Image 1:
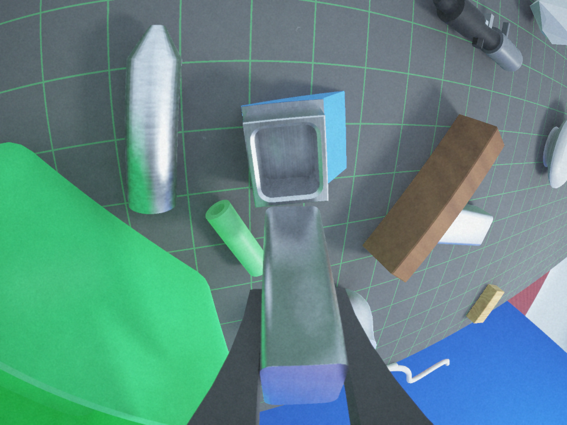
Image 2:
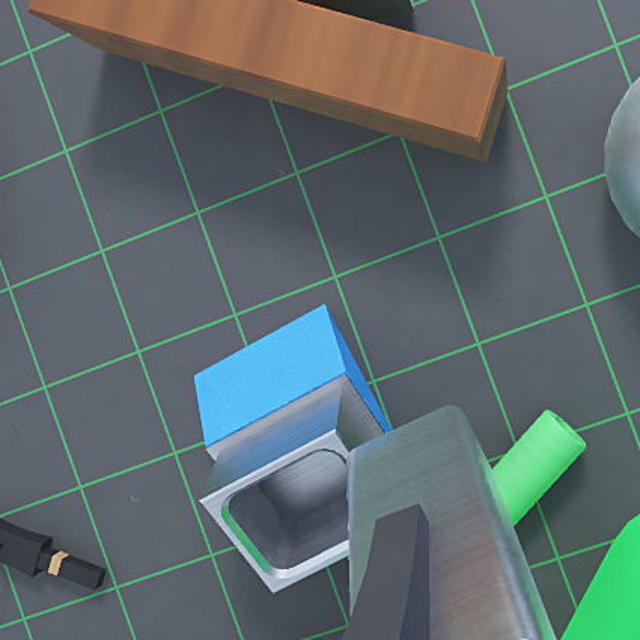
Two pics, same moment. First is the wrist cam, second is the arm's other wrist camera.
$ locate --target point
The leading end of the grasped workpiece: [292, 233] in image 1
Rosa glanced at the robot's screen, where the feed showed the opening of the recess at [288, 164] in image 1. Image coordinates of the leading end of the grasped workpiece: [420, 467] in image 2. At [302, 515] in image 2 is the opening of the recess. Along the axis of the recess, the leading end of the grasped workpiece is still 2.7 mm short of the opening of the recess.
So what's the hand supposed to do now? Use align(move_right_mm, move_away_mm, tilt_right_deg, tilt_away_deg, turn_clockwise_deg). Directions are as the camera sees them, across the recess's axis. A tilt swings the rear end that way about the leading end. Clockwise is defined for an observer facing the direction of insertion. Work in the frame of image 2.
align(-21.4, 13.7, -4, 3, -5)
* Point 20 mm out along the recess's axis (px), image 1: [290, 191]
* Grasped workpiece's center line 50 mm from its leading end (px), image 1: [301, 361]
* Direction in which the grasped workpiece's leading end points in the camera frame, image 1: [-0.02, -0.57, 0.82]
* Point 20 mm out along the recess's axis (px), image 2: [288, 590]
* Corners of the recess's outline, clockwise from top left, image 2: [219, 506], [330, 447], [384, 525], [276, 579]
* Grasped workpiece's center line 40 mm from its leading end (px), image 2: [452, 623]
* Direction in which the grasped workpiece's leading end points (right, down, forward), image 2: [-0.13, -0.28, 0.95]
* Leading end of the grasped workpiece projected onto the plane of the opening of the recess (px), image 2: [420, 459]
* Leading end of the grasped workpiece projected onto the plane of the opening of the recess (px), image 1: [291, 229]
